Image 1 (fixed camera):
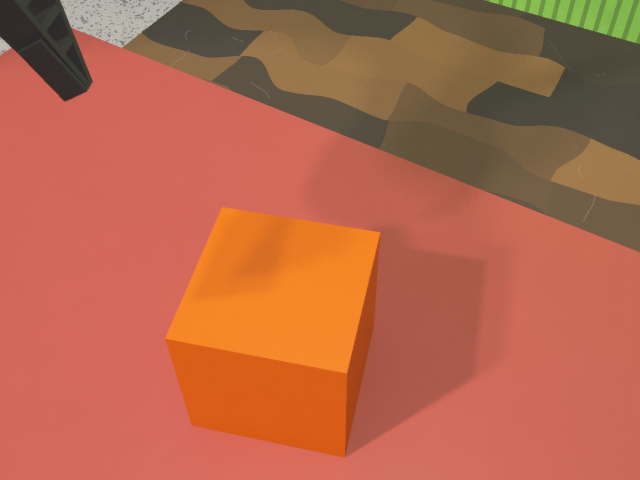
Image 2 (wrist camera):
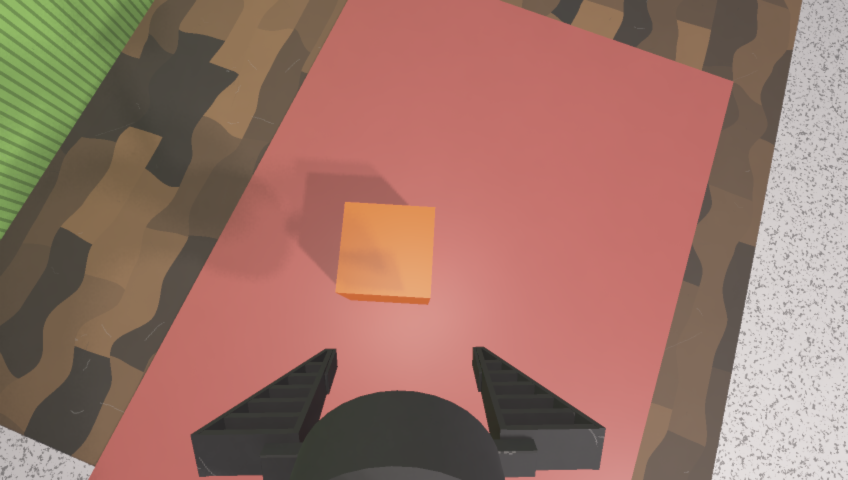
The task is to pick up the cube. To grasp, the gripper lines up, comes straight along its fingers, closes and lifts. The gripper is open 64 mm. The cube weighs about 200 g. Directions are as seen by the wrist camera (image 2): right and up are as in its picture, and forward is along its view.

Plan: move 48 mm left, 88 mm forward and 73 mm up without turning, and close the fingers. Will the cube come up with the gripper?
No.

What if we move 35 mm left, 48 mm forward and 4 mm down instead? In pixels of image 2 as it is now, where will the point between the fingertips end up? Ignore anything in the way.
[348, 340]

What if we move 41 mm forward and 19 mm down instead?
[408, 368]
